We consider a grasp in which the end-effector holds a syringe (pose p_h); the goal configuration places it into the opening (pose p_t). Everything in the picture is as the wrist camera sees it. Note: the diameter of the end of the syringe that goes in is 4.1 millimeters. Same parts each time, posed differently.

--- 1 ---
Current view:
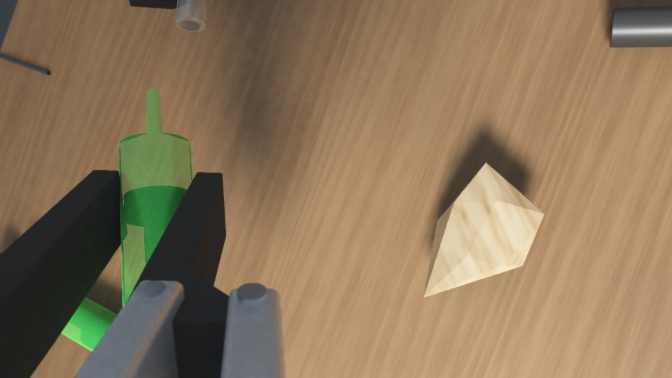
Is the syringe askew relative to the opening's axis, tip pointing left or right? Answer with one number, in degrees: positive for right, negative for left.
-6.2
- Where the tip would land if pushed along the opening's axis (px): [158, 22]

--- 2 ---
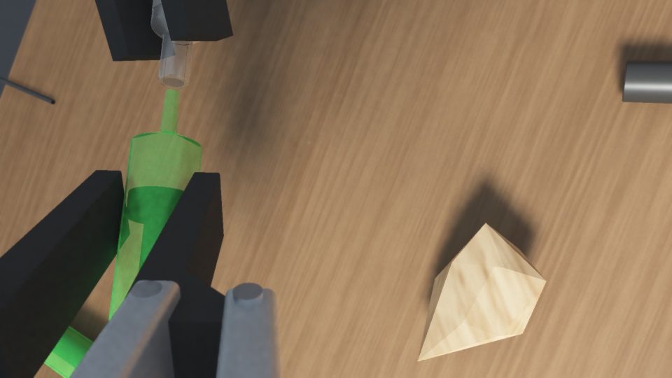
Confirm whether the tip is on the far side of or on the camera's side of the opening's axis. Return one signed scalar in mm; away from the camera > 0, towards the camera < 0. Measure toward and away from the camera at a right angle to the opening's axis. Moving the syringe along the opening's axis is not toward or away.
0.0
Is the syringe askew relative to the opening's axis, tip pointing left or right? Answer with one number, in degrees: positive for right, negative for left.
0.0
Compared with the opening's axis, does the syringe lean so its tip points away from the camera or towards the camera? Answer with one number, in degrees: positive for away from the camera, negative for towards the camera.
0.0
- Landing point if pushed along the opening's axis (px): [173, 82]

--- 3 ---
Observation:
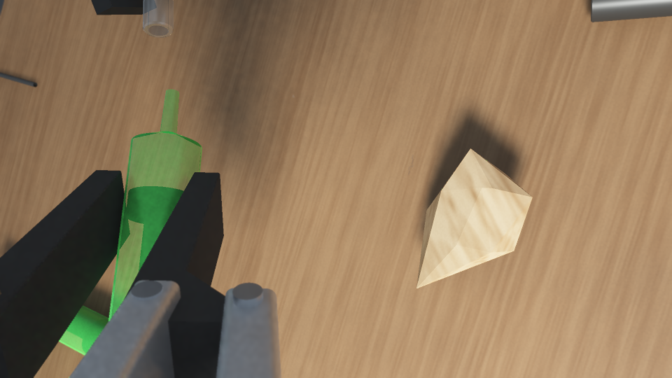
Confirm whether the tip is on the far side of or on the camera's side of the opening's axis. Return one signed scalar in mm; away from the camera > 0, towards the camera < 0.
-1.1
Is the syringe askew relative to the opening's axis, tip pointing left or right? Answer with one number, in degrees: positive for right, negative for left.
5.2
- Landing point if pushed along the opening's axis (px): [172, 29]

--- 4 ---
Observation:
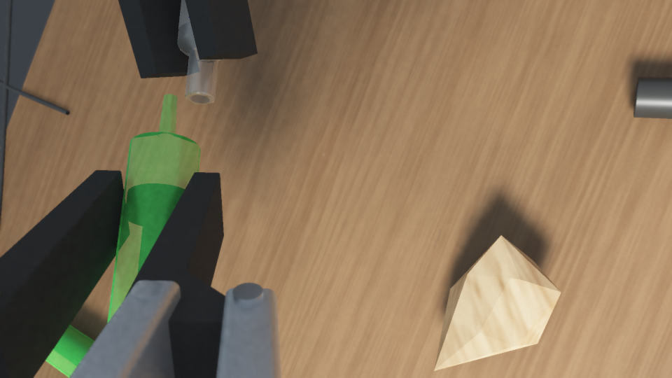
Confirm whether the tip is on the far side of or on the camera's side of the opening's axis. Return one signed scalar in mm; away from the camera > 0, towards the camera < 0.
0.0
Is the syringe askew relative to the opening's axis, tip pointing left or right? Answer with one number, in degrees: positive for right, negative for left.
-0.6
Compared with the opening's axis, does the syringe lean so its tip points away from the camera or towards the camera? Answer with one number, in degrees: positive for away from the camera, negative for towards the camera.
5.3
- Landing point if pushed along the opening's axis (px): [170, 95]

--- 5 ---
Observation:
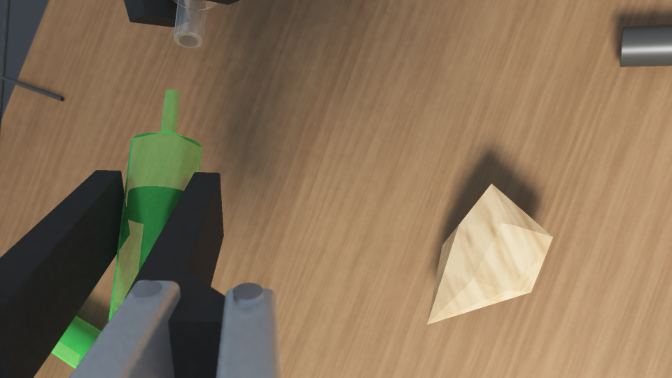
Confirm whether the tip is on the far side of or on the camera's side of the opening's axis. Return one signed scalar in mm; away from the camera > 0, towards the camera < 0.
-0.2
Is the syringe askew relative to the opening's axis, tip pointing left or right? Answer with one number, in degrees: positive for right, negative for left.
-0.6
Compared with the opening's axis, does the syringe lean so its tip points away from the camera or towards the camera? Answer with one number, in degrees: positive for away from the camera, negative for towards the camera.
-3.8
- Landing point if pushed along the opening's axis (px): [178, 39]
